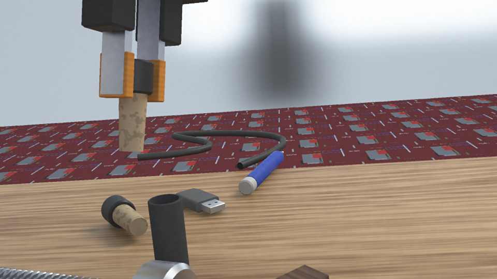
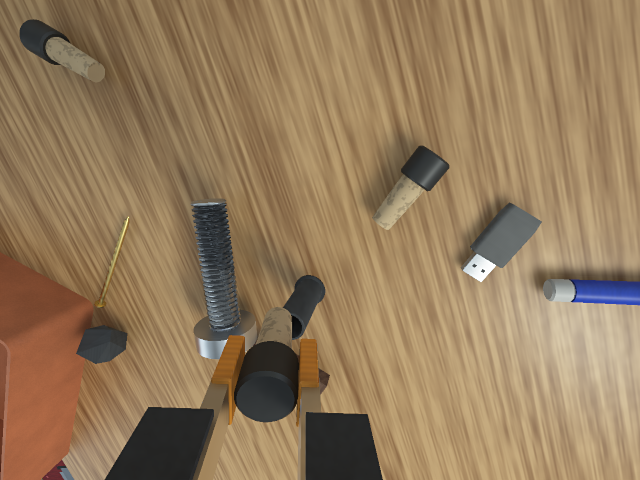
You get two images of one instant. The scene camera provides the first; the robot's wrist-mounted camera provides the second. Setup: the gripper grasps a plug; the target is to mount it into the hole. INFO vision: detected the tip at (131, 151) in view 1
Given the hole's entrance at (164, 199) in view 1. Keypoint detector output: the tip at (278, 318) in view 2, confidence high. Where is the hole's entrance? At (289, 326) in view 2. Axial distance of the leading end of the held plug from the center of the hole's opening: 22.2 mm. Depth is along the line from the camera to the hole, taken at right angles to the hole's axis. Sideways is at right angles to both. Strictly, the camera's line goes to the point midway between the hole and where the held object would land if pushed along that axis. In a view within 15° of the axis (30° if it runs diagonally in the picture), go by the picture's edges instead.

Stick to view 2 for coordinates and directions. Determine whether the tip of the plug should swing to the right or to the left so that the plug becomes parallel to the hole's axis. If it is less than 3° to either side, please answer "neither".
right
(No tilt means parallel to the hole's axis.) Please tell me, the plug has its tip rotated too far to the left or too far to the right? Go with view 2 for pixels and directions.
Too far to the left.
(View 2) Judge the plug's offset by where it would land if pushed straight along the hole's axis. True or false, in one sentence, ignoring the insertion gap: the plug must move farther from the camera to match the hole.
True, it must move farther from the camera.
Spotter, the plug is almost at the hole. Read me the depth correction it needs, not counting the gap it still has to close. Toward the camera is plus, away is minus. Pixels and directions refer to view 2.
-16.4 mm
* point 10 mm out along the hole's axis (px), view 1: (162, 178)
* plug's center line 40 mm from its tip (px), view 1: (134, 67)
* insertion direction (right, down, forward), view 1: [0.08, 0.97, 0.22]
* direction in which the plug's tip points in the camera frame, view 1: [-0.04, 1.00, 0.00]
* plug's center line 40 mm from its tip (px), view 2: (266, 391)
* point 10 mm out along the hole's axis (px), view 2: (282, 337)
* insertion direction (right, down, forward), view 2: [0.22, -0.28, 0.94]
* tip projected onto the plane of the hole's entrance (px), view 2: (293, 295)
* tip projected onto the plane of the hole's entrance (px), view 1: (136, 195)
